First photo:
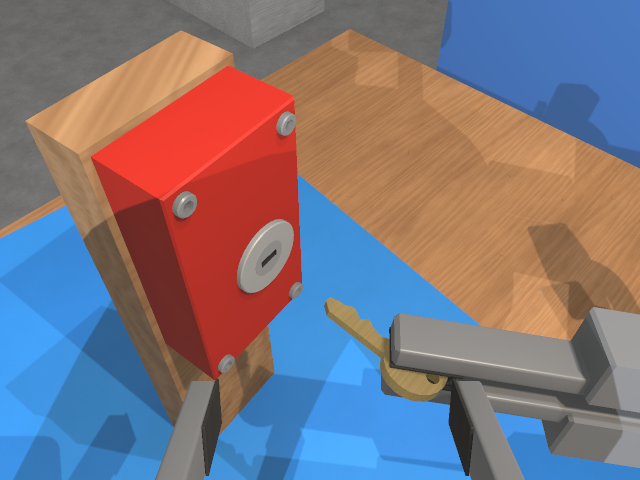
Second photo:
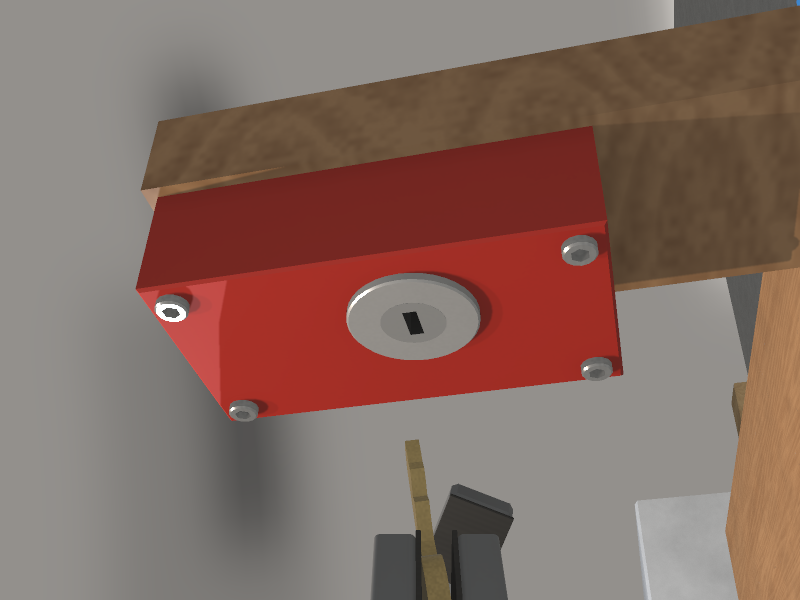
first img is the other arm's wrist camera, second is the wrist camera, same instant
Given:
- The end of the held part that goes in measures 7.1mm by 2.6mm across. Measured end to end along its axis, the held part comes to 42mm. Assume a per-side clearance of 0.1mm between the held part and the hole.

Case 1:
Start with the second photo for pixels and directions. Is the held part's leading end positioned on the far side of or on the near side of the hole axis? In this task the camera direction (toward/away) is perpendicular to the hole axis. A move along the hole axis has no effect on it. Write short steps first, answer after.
The second photo: tip at (411, 443), hole at (413, 323)
The first photo: tip at (327, 301), hole at (269, 258)
Let g be the gap along the axis, d the offset away from the second photo's camera, and s the offset to the right in the second photo
s ≈ -0.1 mm
In the second photo it looks 22.0 mm out along the axis: 0.8 g + 0.6 d = 22.0
In the first photo it looks 21.9 mm out along the axis: 0.9 g - 0.3 d + 0.33 s = 21.9
Solving: g = 25.3 mm, d = 2.9 mm
So: far side

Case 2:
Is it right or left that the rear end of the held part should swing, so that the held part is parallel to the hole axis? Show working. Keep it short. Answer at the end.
Tip at (411, 443)
20 mm back along its center line: (426, 545)
If it were straight, that would be at (410, 545)
The difference has a component of 16.4 px right
At about 5.85 px/mm, that's 16.4 / 5.85 = 2.8 mm
Its rear end leans asin(2.8 / 20) = 8° that way, so its tip points left
So: left

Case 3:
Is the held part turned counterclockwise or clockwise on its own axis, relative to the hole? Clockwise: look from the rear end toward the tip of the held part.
clockwise
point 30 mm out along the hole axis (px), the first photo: (344, 304)
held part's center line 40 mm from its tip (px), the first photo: (435, 385)
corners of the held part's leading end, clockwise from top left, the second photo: (404, 440), (418, 439), (418, 445), (404, 446)
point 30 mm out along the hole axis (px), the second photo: (411, 457)
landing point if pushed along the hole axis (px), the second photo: (413, 331)
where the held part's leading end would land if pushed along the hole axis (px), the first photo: (263, 262)

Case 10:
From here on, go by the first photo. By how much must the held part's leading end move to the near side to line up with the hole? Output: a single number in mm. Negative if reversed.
-1.9

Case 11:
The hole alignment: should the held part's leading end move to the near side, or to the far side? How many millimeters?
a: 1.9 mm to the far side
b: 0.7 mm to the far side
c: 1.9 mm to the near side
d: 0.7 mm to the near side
a

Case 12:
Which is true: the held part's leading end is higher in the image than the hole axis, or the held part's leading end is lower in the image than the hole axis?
lower

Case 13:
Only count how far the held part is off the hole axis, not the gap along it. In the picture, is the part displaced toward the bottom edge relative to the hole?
Yes

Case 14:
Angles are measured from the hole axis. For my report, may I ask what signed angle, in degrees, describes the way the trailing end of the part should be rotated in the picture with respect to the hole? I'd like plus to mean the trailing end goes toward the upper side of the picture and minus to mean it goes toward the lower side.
+6°

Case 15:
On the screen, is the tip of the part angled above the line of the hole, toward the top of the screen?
Yes
